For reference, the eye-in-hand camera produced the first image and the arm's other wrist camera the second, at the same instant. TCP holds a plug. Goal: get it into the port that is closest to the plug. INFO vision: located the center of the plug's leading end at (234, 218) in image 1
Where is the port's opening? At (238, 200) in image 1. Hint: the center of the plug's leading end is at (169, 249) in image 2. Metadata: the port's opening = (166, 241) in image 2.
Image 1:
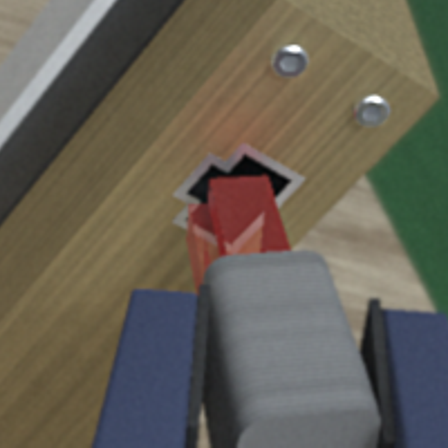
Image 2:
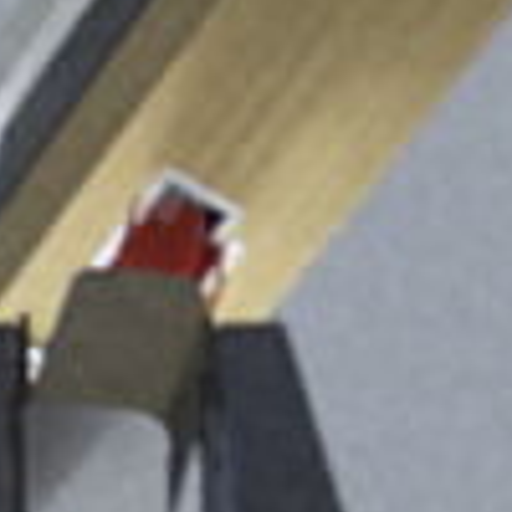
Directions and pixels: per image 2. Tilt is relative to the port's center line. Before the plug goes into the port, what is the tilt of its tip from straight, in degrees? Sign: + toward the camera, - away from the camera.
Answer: +4°
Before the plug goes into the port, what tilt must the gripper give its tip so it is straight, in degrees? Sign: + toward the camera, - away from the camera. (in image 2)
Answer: -4°
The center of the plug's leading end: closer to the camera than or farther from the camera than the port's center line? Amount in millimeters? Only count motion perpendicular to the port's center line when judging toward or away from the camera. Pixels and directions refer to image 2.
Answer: 1 mm closer
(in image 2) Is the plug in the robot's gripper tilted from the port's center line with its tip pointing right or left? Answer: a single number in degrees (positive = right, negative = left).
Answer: 8
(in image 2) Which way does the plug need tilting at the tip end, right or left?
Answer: Left
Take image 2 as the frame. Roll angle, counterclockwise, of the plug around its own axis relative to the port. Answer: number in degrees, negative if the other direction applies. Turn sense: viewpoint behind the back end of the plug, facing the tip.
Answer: 32
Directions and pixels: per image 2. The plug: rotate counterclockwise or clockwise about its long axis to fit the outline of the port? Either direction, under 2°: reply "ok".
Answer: Clockwise
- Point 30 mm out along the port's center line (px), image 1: (247, 430)
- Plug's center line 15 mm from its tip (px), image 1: (260, 315)
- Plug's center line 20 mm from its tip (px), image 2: (128, 378)
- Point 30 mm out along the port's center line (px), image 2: (151, 426)
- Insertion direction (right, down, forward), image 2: [0.11, -0.59, 0.80]
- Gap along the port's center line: 2 mm
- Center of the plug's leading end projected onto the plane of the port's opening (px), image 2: (170, 236)
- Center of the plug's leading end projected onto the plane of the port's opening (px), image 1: (234, 203)
